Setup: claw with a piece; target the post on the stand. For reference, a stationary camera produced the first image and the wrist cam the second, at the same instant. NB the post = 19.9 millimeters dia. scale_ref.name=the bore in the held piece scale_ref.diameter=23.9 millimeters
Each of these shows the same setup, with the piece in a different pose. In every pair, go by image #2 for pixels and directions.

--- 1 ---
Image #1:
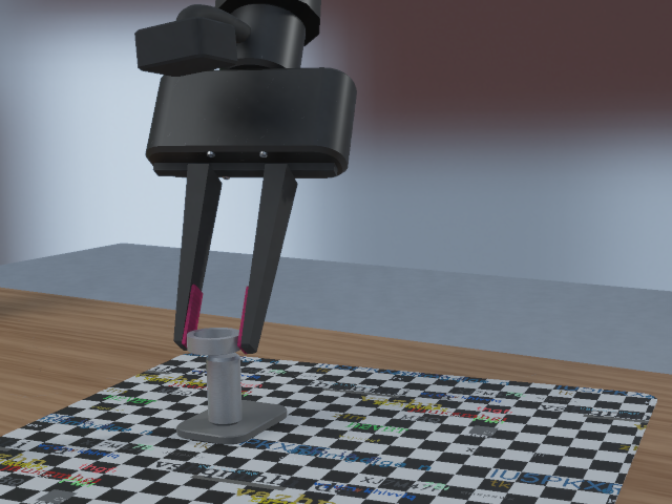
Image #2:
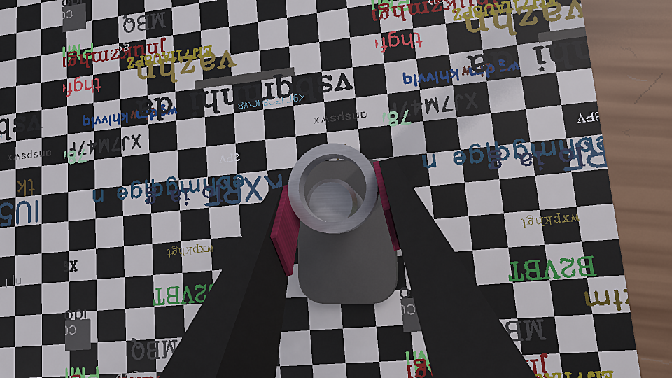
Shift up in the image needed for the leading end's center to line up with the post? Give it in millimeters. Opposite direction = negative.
-5
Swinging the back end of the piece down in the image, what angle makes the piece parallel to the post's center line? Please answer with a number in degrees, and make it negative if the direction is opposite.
0
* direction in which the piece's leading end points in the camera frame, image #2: [0.14, 0.11, 0.98]

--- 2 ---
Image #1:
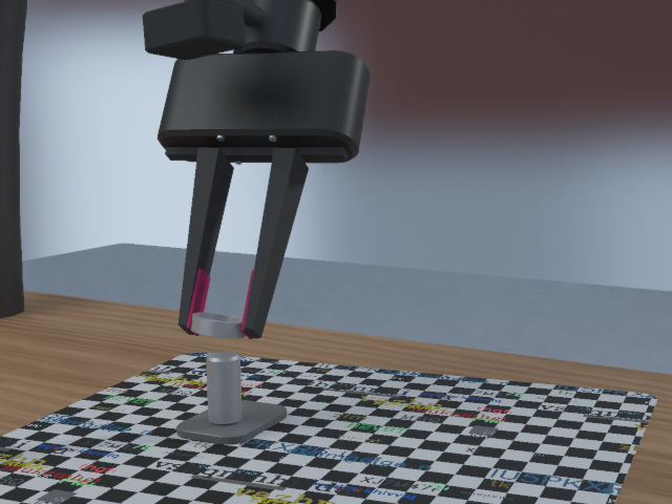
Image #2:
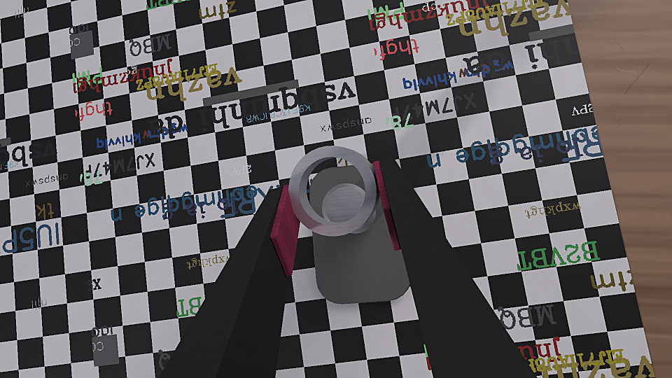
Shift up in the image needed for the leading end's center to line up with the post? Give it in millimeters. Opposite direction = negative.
-6
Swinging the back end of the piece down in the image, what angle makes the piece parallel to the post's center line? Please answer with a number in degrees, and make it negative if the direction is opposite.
-8
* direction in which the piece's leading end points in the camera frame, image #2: [0.24, -0.04, 0.97]

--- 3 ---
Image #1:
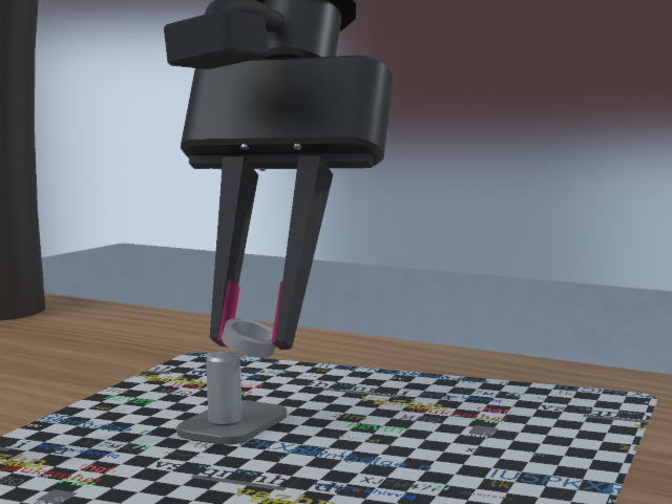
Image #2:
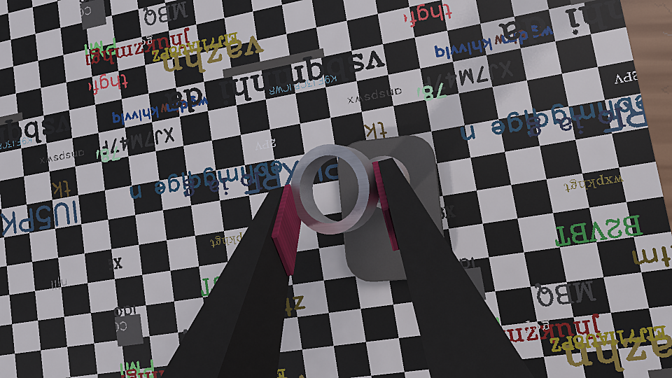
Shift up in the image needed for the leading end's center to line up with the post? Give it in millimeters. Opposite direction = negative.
+3
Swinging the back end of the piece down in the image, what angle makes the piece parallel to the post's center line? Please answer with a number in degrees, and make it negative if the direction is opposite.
-3
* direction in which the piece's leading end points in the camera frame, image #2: [0.48, 0.00, 0.88]

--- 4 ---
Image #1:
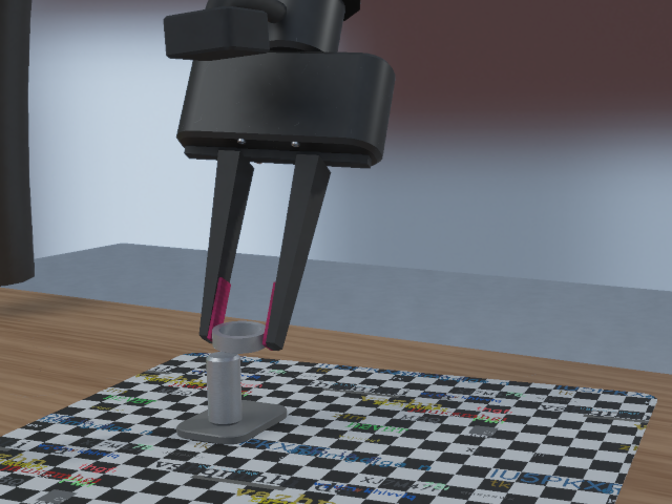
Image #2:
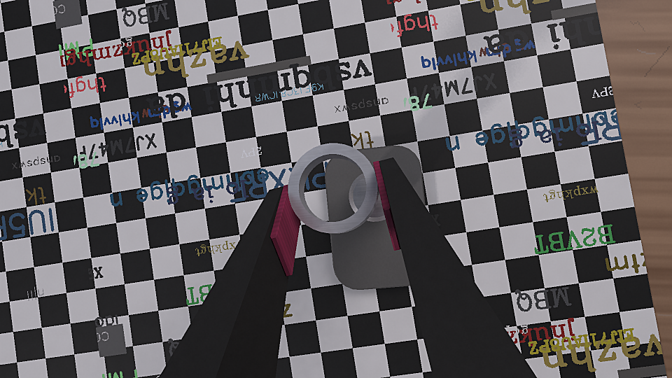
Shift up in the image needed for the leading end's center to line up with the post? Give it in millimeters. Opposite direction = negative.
-2
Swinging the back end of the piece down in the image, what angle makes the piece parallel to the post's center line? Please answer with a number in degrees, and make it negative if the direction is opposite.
+4
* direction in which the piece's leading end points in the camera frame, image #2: [0.14, 0.11, 0.98]

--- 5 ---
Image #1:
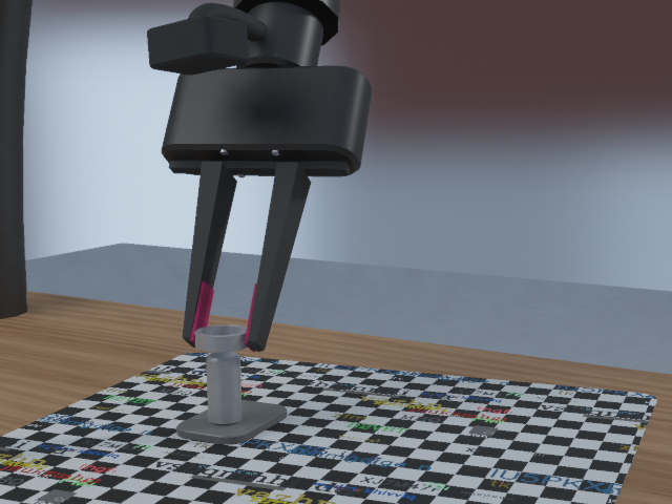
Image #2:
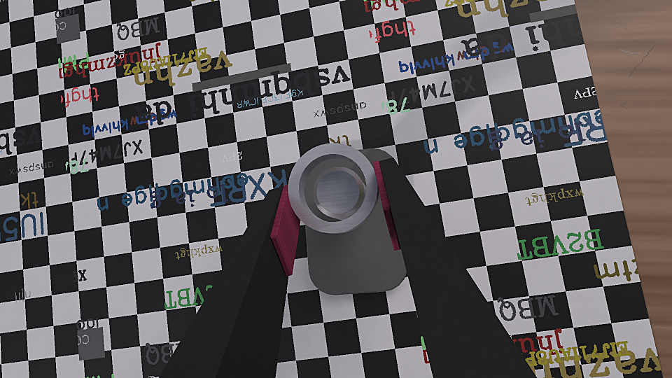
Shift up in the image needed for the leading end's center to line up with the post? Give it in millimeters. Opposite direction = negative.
0
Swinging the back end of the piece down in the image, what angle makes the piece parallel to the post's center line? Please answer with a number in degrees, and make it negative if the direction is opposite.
0
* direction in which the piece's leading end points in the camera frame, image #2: [0.14, 0.11, 0.98]

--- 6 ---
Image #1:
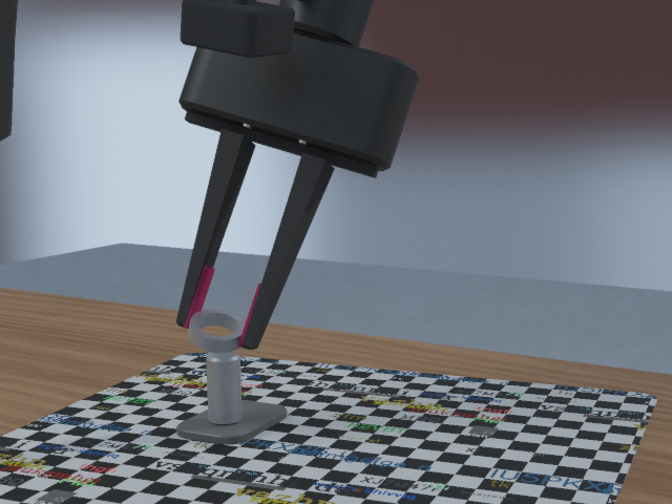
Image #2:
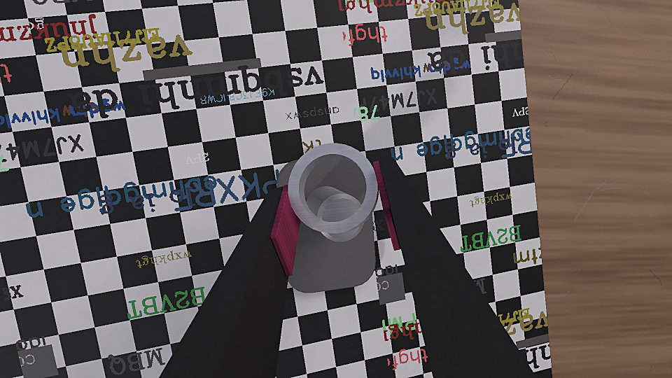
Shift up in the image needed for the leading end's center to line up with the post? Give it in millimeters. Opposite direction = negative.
-13
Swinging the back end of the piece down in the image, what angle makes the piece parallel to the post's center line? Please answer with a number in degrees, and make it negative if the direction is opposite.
+11
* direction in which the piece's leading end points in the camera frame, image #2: [0.14, 0.11, 0.98]
